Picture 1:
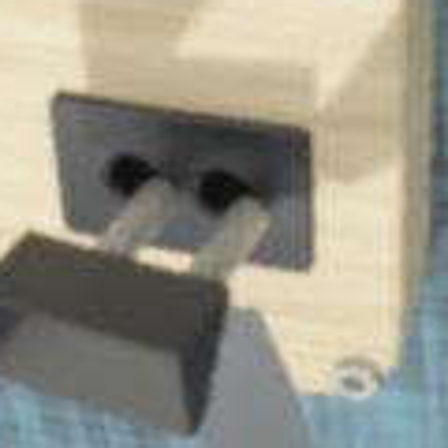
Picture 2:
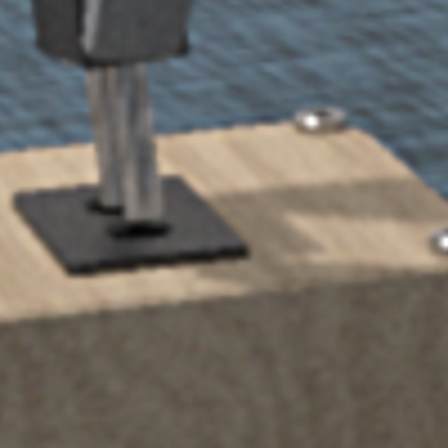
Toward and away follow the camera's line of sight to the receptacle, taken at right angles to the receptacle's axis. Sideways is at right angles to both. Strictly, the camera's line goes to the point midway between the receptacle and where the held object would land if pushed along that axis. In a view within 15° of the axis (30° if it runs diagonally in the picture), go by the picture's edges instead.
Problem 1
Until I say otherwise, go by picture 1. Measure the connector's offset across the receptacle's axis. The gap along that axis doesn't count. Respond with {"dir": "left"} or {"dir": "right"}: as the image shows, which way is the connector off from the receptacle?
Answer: {"dir": "right"}

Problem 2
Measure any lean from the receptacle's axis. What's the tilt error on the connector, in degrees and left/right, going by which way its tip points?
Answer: 5.4° right

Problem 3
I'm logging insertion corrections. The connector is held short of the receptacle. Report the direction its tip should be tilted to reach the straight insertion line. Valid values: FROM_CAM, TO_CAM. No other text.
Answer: FROM_CAM

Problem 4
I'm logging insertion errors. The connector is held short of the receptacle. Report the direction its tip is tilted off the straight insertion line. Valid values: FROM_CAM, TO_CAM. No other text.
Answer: TO_CAM
